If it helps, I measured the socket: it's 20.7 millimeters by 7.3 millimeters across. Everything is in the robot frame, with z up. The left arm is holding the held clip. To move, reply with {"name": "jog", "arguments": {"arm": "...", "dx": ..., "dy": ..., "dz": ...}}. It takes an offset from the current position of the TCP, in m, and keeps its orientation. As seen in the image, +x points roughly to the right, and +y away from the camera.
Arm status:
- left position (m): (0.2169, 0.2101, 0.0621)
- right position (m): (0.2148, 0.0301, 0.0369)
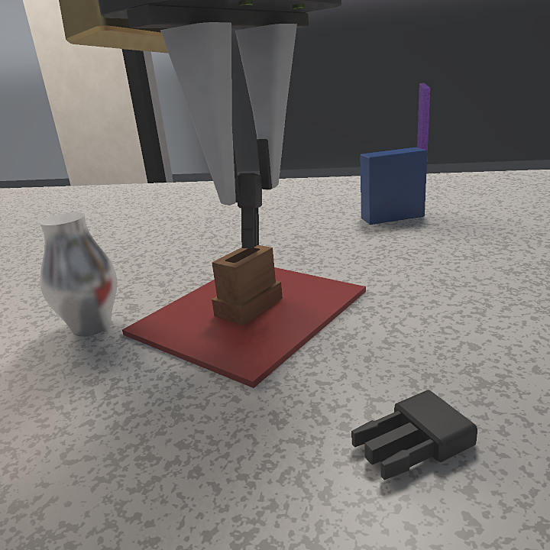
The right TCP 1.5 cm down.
{"name": "jog", "arguments": {"arm": "right", "dx": 0.0000, "dy": 0.0000, "dz": -0.0150}}
